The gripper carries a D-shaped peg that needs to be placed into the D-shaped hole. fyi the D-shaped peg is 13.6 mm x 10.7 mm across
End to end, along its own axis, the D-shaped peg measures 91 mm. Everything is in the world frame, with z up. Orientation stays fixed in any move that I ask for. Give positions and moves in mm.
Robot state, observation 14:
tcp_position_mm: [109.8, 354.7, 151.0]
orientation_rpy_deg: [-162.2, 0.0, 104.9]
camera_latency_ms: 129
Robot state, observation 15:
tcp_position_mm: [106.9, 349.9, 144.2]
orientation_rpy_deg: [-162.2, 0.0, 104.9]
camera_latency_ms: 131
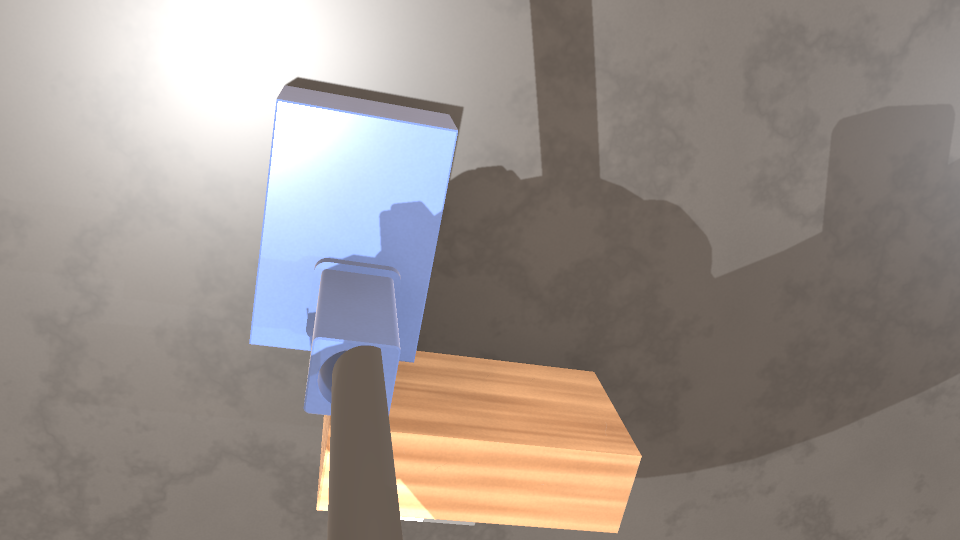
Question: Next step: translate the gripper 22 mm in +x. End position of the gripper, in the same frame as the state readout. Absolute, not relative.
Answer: [128.9, 349.9, 144.2]
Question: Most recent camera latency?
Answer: 131 ms
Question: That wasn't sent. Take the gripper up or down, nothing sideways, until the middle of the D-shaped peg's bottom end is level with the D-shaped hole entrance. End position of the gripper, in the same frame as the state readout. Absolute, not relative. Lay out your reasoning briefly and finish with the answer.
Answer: Now at [106.9, 349.9, 144.2]
Move by [0.0, 0.0, -7.5]
x: 106.9 + 0.0 = 106.9
y: 349.9 + 0.0 = 349.9
z: 144.2 - 7.5 = 136.7
So: [106.9, 349.9, 136.7]
